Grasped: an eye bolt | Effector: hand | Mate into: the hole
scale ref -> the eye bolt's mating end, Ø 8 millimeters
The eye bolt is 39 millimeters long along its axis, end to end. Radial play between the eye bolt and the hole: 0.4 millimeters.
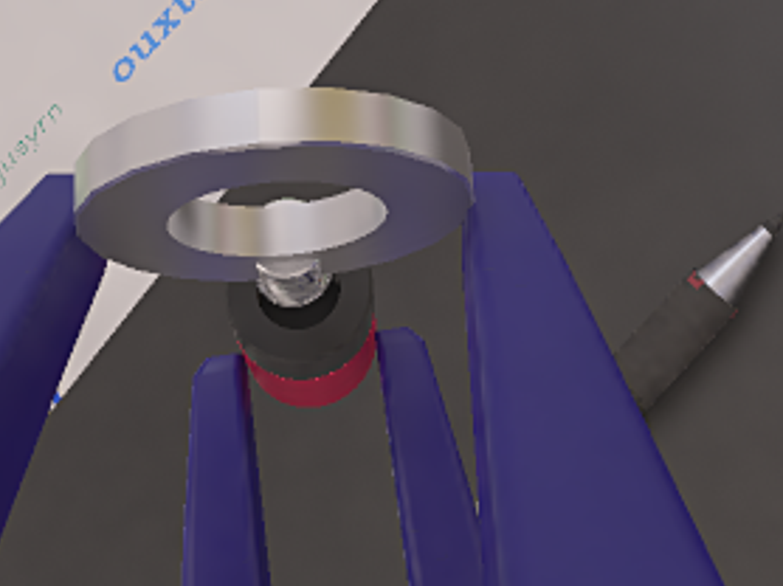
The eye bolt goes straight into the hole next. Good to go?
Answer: Yes. It's lined up and straight, so push it straight in.
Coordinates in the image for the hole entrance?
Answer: (298, 287)
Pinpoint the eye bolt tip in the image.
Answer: (294, 269)
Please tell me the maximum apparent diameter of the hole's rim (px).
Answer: 86
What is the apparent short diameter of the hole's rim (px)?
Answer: 81
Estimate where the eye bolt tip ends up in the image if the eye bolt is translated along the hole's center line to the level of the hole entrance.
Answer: (298, 288)
